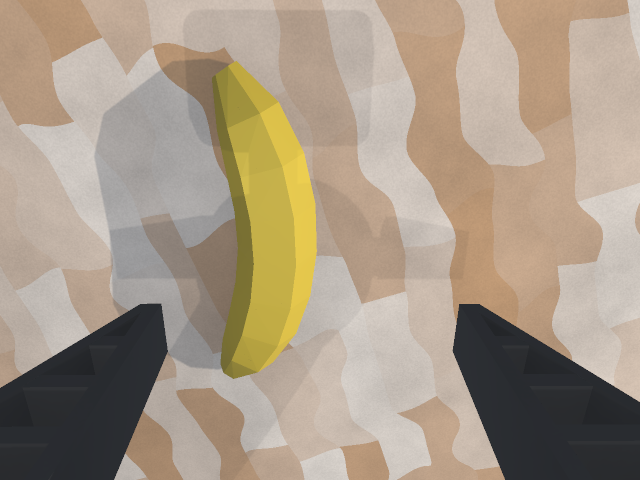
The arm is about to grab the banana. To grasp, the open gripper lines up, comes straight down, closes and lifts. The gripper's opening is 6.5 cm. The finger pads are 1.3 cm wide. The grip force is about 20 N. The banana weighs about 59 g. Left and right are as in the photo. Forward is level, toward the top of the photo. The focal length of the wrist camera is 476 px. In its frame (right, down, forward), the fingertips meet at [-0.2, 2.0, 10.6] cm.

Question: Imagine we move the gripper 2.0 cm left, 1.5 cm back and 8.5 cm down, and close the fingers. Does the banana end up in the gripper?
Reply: Yes.

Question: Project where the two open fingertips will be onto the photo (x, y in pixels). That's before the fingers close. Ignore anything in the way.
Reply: [180, 240] and [343, 240]

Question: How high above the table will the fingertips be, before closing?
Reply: 0.8 cm

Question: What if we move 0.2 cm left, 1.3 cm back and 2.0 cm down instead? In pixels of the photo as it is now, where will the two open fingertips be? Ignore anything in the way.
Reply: [182, 327] and [421, 327]

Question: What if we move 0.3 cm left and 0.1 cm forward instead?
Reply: [150, 325] and [442, 325]
